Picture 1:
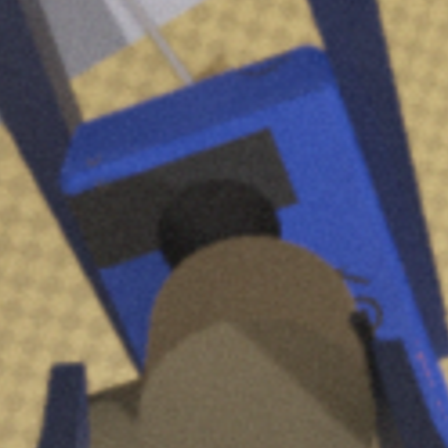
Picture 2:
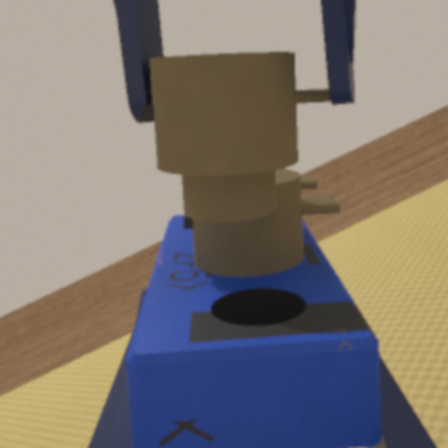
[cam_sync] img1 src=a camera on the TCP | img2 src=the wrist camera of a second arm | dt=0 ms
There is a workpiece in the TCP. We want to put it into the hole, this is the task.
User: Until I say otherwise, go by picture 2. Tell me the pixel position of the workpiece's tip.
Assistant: x=230, y=210
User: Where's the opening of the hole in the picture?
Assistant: x=258, y=305
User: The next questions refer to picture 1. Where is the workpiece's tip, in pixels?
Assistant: x=253, y=295
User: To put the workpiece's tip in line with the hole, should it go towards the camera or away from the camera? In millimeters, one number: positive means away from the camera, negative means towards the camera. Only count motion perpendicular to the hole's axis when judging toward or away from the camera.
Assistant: 0.1
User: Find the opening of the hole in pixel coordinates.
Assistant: x=219, y=235
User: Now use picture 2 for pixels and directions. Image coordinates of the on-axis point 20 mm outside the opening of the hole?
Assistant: x=254, y=217
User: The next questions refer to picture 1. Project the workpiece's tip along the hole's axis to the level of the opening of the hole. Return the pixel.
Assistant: x=251, y=234
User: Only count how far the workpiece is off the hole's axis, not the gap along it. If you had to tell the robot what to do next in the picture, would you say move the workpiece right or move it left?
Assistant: I'd say move it left.
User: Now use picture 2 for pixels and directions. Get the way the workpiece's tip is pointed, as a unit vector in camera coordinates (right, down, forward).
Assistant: [0.04, 0.99, 0.13]
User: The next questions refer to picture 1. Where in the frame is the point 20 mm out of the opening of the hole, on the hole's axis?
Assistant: x=219, y=292
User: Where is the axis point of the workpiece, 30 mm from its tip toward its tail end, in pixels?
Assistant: x=256, y=405
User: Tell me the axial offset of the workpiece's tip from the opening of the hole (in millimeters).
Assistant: 21.5 mm
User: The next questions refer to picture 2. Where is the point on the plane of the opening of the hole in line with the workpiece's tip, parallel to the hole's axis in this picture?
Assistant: x=235, y=304
